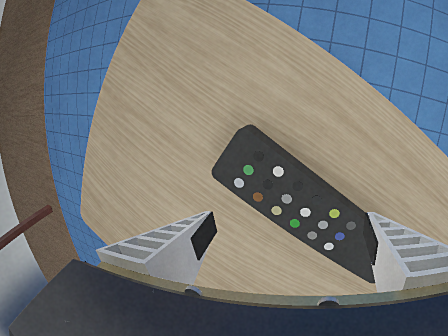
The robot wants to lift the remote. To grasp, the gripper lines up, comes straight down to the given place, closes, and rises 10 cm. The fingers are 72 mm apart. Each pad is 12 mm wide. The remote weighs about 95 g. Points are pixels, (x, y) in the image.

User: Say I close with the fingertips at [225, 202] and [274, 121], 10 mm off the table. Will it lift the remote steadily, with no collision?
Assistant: Yes.
